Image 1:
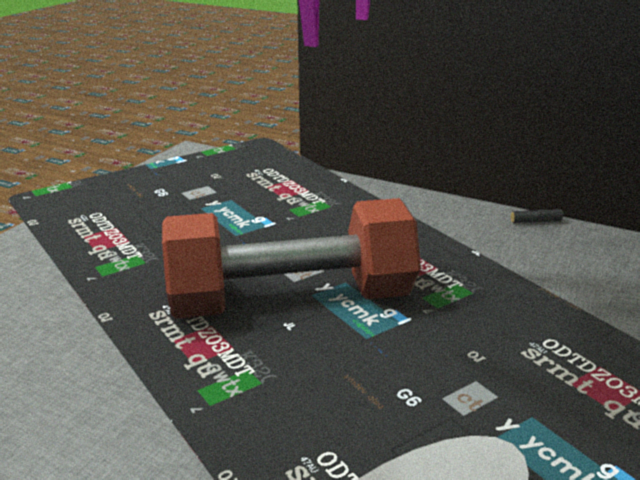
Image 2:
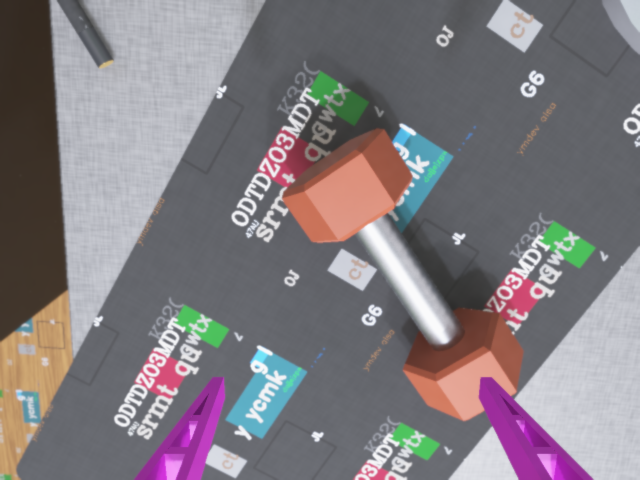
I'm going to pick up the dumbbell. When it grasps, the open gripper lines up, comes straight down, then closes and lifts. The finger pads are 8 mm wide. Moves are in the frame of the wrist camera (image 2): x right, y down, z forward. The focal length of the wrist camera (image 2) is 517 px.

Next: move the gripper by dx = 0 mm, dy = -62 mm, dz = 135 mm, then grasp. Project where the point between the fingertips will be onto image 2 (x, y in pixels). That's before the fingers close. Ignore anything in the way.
(337, 217)

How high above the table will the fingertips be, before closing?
38 mm

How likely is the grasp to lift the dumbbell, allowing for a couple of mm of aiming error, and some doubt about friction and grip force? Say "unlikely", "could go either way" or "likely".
unlikely

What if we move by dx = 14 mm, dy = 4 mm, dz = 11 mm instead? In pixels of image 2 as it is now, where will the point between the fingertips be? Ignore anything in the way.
(388, 389)

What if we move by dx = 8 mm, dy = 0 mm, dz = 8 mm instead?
(374, 381)
